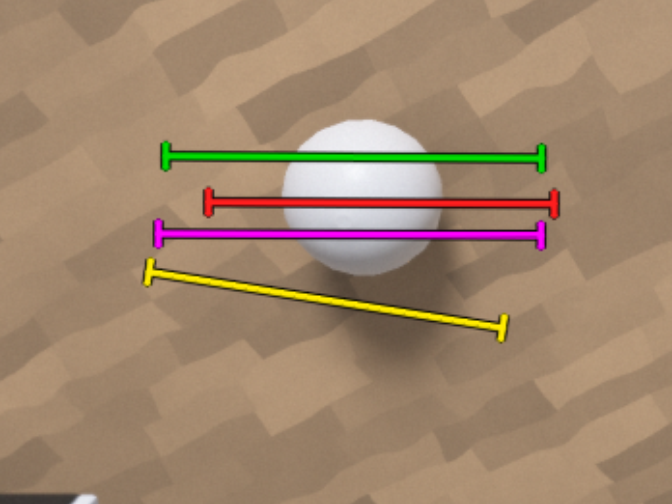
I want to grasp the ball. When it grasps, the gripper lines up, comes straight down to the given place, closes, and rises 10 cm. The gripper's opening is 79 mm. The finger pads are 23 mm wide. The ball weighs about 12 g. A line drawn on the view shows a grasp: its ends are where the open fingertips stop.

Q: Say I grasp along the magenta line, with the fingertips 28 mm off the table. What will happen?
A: It slips out of the fingers as they lift.
